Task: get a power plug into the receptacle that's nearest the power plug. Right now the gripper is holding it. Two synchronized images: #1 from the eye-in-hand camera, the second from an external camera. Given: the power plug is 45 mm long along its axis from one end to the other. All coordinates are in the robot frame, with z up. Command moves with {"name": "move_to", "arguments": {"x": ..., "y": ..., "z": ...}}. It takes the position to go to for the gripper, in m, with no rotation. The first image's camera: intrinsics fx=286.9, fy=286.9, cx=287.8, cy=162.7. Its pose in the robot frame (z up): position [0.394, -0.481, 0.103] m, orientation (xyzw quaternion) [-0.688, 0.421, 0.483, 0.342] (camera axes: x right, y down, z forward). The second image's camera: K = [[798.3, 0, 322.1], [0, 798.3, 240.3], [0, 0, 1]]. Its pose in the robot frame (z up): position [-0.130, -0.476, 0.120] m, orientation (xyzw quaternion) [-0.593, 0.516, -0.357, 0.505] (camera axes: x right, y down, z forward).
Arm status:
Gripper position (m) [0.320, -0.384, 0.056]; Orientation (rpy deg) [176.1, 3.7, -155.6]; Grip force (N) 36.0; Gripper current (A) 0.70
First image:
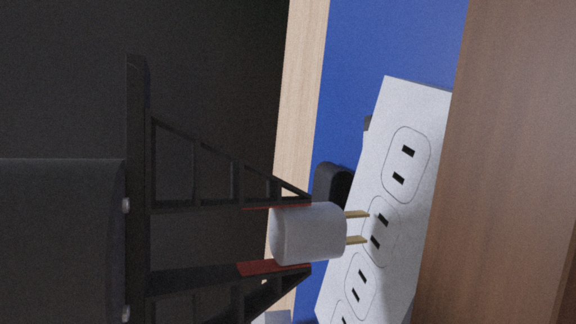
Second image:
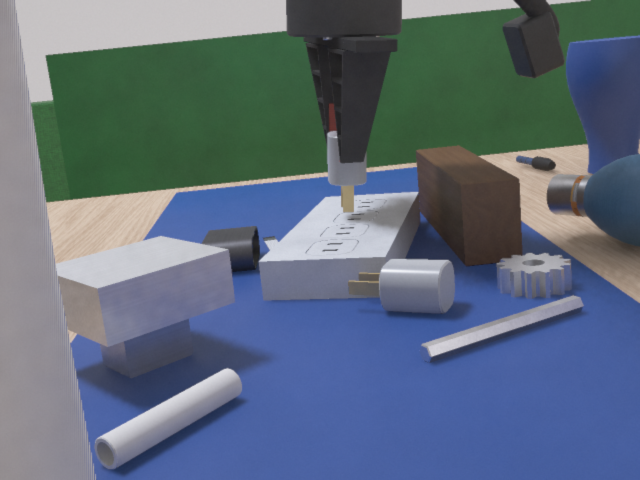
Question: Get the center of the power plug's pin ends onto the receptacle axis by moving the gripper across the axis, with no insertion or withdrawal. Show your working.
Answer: Now at [0.320, -0.384, 0.056]
Move by [0.001, -0.005, 0.000]
x: 0.320 + 0.001 = 0.321
y: -0.384 - 0.005 = -0.389
z: 0.056 + 0.000 = 0.056
=> {"name": "move_to", "arguments": {"x": 0.321, "y": -0.389, "z": 0.056}}
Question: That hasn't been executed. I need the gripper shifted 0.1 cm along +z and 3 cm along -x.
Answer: {"name": "move_to", "arguments": {"x": 0.290, "y": -0.384, "z": 0.057}}
